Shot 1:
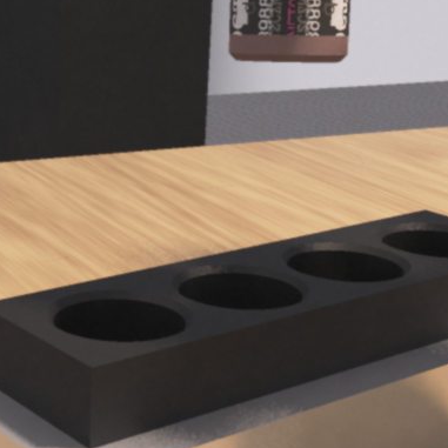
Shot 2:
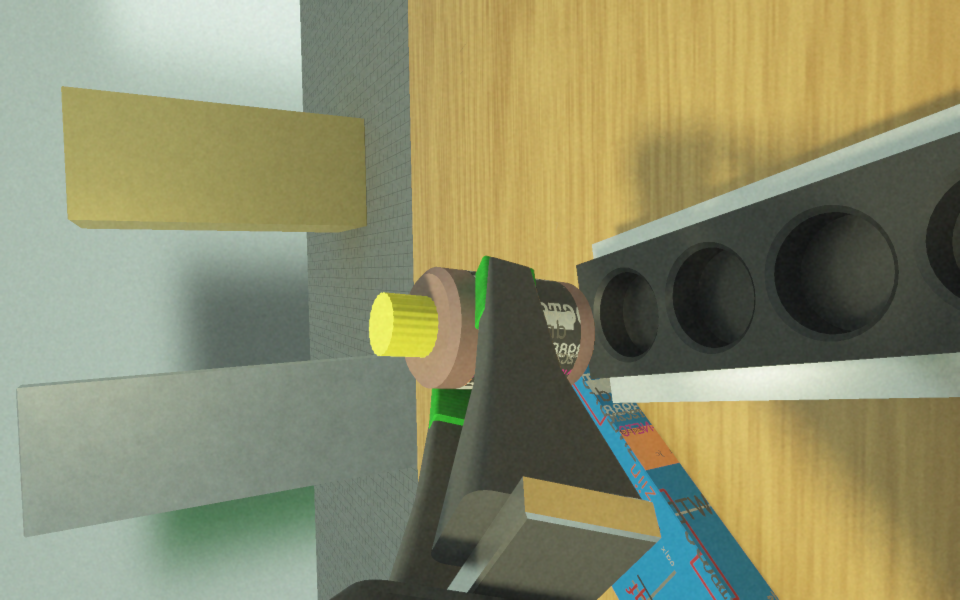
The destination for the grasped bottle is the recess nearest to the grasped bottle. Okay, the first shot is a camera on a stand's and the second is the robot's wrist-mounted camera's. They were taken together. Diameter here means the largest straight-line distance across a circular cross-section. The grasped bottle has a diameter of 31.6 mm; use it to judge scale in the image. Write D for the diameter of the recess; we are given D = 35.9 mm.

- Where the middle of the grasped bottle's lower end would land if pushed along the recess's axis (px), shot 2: [717, 323]
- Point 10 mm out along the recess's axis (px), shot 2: [686, 298]
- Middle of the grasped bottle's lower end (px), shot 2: [563, 335]
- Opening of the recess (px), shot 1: [240, 286]
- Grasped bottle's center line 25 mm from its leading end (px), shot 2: [492, 331]
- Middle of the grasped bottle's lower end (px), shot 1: [287, 61]
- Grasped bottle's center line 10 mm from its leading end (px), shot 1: [289, 23]
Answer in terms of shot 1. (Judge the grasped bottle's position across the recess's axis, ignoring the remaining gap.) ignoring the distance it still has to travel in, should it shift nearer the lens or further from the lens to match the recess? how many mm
further from the lens, 4.6 mm
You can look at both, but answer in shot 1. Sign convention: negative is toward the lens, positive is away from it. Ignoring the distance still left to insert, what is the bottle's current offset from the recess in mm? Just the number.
-4.6
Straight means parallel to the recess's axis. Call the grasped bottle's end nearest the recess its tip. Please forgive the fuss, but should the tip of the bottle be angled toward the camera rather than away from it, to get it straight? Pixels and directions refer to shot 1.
No
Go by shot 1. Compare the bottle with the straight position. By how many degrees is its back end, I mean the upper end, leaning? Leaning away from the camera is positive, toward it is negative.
+7.1°
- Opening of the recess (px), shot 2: [706, 297]
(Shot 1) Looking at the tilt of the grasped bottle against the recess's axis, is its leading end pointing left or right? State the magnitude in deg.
1.5° right
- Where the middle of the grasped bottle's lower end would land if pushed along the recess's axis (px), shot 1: [271, 293]
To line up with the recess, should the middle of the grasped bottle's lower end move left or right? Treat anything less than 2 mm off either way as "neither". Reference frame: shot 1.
Left
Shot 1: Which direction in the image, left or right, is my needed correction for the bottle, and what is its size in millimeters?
Left, 8.8 mm
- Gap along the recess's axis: 66.2 mm
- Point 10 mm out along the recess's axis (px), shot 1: [242, 253]
